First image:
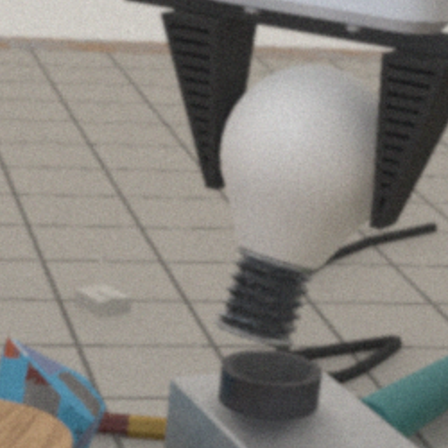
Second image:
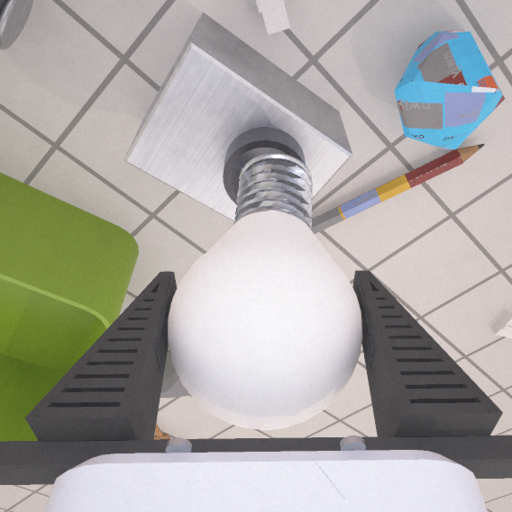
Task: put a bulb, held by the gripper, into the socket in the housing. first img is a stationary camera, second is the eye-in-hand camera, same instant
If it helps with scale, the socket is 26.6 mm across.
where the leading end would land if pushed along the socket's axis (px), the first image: (249, 370)
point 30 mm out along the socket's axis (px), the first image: (281, 277)
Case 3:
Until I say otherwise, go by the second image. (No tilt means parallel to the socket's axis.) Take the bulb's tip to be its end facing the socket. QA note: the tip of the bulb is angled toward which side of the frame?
Right
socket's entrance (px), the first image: (271, 367)
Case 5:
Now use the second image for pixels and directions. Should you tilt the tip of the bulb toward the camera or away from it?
away
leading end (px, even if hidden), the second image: (276, 178)
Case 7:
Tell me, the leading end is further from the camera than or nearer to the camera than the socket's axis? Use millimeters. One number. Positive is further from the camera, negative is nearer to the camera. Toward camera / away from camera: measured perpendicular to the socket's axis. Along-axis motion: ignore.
-7
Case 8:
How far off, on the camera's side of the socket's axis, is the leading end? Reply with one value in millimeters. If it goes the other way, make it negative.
7
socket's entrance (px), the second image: (265, 179)
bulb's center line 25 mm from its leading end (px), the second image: (272, 234)
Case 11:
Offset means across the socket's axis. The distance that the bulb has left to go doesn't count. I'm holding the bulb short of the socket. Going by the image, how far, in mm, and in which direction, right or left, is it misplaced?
4 mm, right
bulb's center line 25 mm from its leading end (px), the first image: (276, 259)
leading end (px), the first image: (252, 336)
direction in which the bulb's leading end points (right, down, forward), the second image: [0.06, -0.83, 0.56]
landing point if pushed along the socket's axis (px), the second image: (275, 162)
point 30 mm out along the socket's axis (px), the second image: (265, 225)
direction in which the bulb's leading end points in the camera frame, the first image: [-0.28, 0.94, 0.19]
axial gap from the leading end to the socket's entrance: 11 mm
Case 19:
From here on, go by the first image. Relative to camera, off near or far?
Near
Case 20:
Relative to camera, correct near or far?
Far
